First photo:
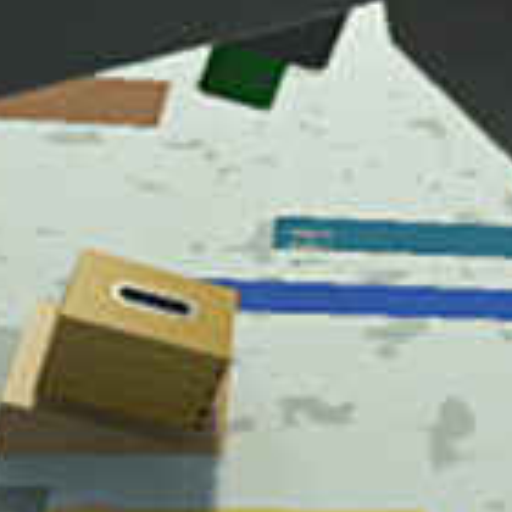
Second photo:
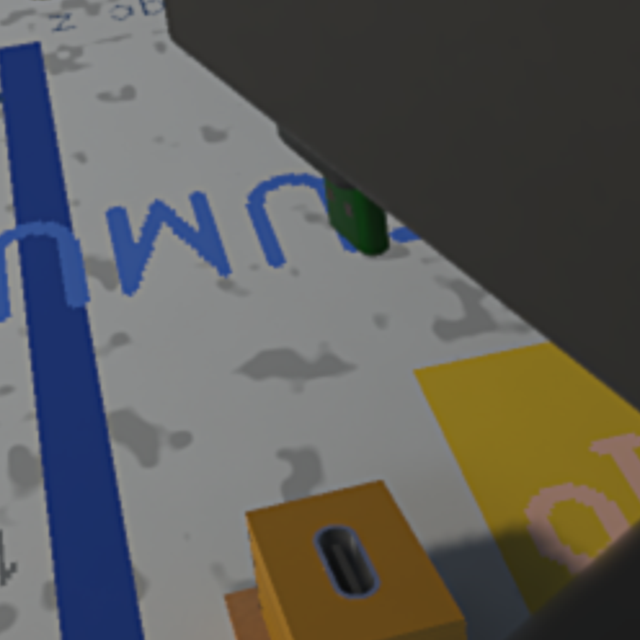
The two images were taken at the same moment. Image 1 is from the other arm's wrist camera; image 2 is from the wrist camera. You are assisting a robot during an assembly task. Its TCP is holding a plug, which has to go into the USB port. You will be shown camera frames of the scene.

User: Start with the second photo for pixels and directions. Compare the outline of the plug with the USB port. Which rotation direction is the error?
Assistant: Counterclockwise
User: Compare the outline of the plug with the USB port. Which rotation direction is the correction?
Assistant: Clockwise
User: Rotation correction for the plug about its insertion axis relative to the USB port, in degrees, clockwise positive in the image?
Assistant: +4.7
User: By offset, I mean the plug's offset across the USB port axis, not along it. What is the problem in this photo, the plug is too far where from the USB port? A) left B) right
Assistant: B
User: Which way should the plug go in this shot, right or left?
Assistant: It should go left.
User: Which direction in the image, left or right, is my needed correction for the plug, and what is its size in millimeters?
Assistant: Left, 4.4 mm
